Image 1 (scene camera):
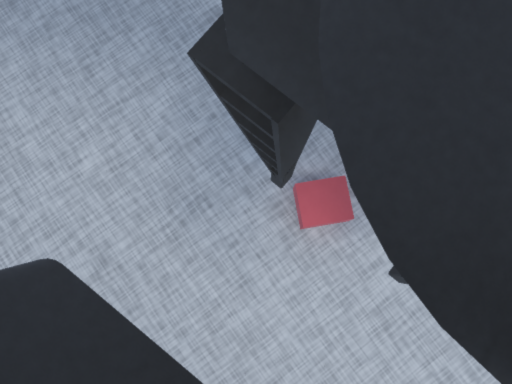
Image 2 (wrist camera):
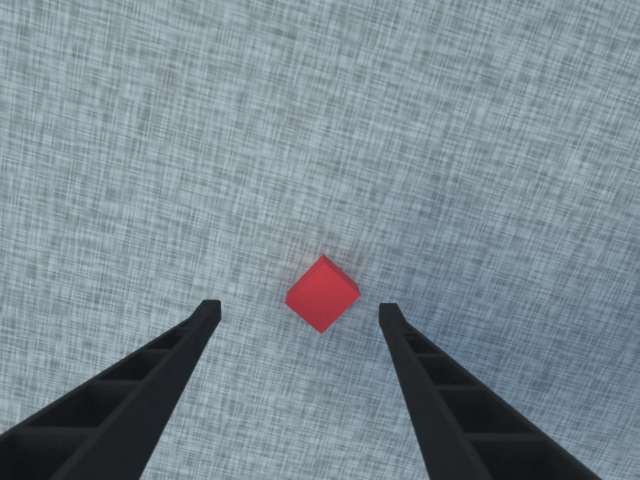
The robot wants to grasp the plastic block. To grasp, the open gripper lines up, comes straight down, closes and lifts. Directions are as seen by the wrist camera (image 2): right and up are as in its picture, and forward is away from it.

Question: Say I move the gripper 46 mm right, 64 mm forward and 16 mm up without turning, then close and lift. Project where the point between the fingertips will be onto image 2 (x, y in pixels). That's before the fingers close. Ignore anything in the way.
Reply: (382, 264)

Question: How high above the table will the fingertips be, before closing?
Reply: 10 mm

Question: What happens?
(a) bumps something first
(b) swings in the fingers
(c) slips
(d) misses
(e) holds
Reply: a
